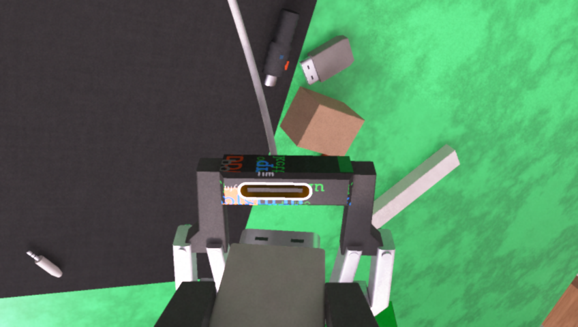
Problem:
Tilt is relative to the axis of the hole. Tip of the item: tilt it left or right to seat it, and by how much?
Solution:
Left by 4°
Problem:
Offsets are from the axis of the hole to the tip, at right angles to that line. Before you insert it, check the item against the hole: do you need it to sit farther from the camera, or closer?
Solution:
Closer
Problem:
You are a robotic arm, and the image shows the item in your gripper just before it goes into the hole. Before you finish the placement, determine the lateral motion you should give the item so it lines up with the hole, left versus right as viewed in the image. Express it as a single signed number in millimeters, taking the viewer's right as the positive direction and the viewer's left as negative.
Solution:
-2.7 mm
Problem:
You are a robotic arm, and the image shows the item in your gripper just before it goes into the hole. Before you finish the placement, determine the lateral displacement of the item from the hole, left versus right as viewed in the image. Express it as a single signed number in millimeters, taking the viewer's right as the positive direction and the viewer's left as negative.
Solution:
+2.7 mm
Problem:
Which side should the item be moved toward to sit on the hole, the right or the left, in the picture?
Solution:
left
